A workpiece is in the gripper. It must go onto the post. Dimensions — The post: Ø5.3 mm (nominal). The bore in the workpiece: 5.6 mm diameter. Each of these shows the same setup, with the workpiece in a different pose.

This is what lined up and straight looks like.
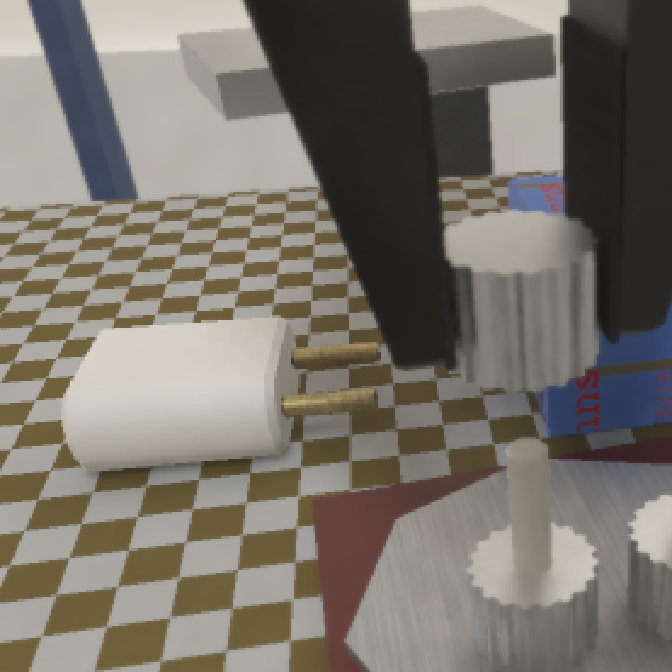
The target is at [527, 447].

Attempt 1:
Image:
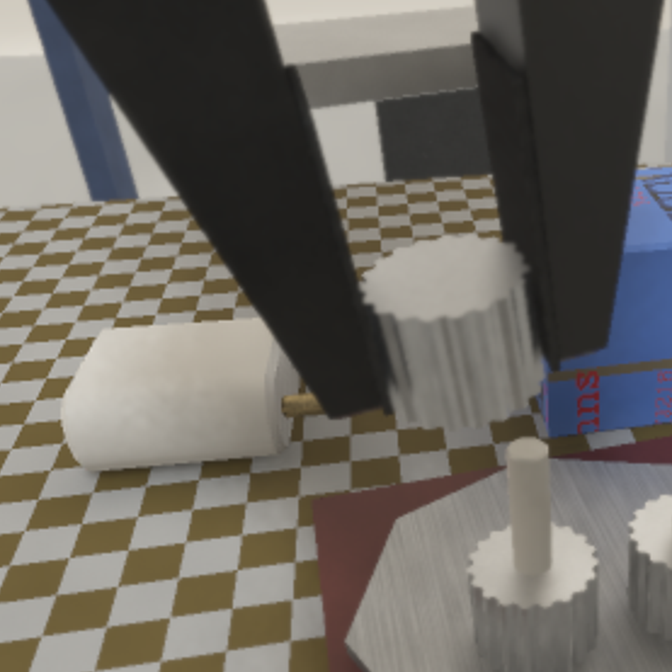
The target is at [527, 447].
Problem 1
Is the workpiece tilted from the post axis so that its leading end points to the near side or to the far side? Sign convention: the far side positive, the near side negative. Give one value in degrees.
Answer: 4.5

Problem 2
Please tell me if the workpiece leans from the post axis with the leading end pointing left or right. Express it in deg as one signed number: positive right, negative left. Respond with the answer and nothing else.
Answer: 5.1

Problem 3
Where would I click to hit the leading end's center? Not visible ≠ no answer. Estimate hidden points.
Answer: [466, 382]

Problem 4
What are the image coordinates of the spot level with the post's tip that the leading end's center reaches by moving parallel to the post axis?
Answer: [474, 467]

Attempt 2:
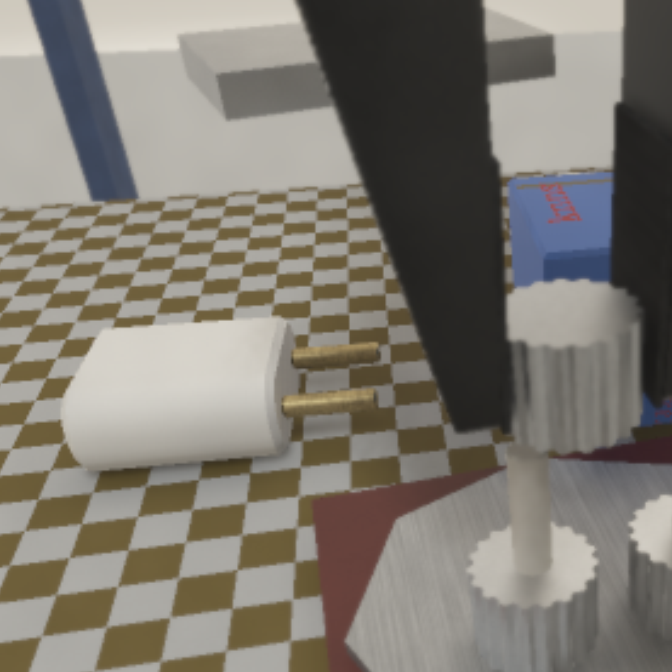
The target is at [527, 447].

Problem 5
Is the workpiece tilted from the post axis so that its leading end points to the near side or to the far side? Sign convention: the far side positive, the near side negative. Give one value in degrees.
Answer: -0.3

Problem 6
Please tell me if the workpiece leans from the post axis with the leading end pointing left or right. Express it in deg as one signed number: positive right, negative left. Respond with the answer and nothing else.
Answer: 1.3

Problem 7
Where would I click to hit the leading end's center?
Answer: [570, 413]

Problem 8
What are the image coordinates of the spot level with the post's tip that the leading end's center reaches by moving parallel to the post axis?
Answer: [570, 442]

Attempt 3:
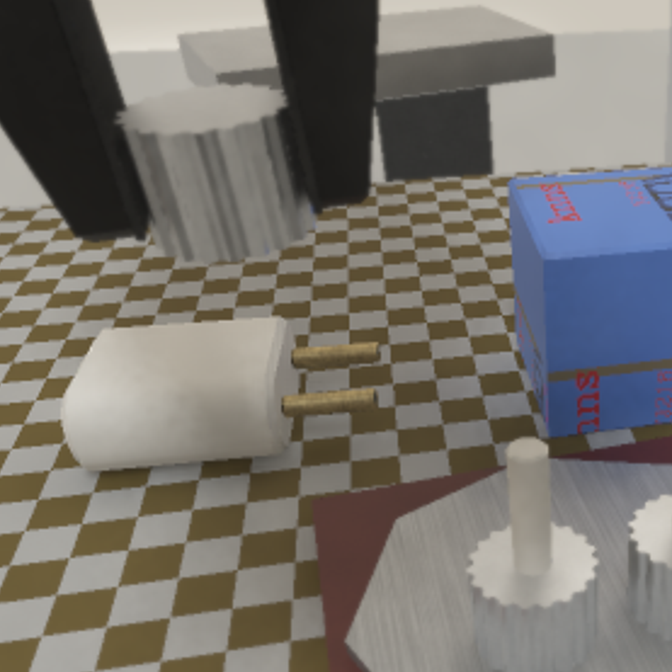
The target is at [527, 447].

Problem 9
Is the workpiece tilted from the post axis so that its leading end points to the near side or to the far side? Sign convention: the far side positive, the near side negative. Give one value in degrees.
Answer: 1.1

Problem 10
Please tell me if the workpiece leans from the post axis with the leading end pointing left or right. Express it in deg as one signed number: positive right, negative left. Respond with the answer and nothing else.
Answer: 2.0

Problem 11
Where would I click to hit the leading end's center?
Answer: [237, 230]

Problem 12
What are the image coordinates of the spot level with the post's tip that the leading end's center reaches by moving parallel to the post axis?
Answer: [280, 414]

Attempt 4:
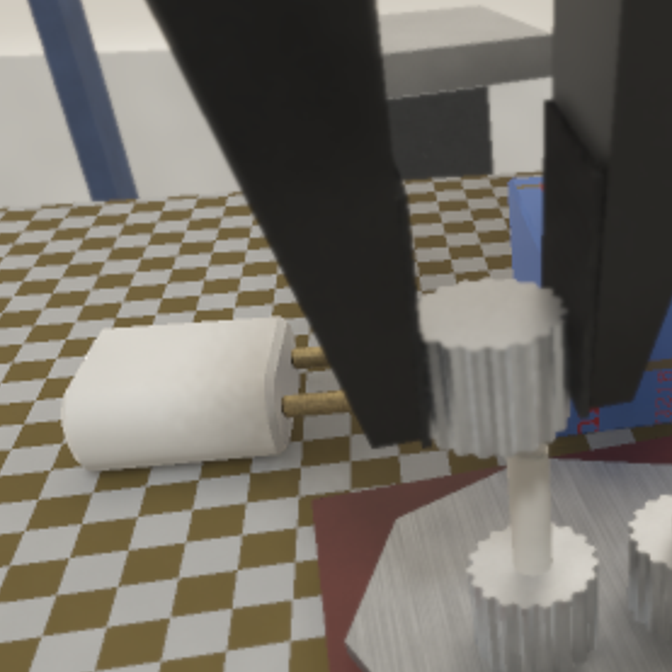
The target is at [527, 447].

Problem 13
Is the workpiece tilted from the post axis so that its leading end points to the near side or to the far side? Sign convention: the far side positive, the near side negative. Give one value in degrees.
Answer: 0.1

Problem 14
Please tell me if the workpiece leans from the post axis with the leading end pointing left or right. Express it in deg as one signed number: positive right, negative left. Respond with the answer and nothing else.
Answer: 0.3

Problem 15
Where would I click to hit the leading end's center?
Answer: [495, 415]

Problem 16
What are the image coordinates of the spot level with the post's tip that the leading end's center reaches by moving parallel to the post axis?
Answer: [498, 453]

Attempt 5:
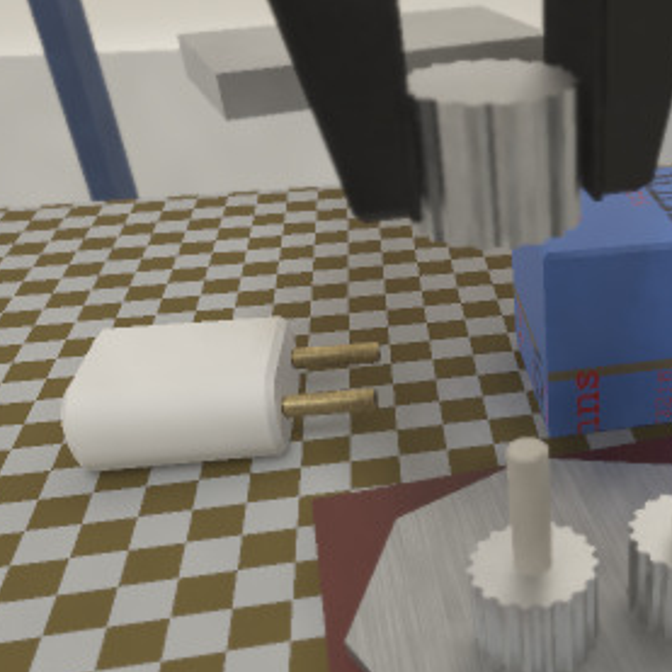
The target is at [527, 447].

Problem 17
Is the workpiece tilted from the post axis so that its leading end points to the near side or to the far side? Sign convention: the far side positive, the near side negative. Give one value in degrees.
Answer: 0.0

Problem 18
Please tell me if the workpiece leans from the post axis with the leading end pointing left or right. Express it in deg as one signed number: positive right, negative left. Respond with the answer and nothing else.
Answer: 0.0

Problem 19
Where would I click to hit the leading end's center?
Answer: [497, 217]

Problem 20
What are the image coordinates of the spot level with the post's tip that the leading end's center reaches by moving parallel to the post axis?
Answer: [512, 448]

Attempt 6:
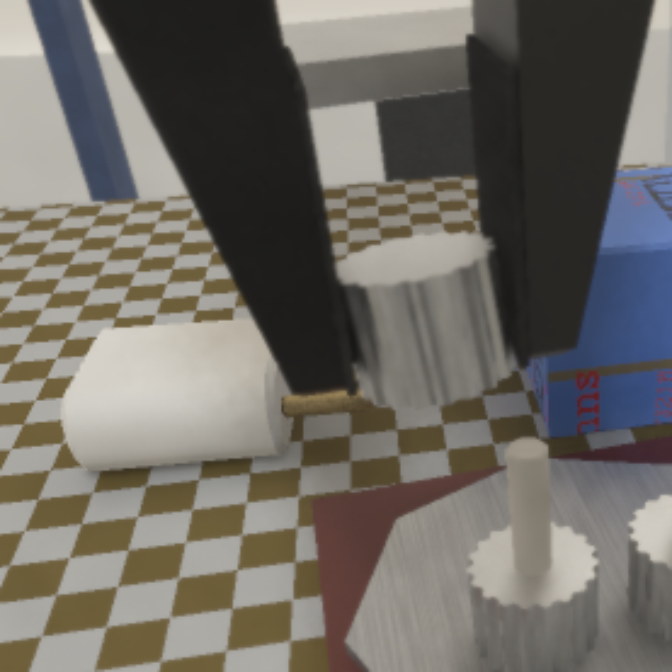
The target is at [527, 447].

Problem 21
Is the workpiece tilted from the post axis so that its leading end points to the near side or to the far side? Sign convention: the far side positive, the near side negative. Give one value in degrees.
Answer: -7.0

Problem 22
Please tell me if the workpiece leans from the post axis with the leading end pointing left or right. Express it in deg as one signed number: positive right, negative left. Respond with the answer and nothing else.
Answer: 6.4

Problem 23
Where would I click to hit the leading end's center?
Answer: [438, 374]

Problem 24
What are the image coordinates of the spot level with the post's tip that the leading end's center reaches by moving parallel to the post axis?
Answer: [448, 462]
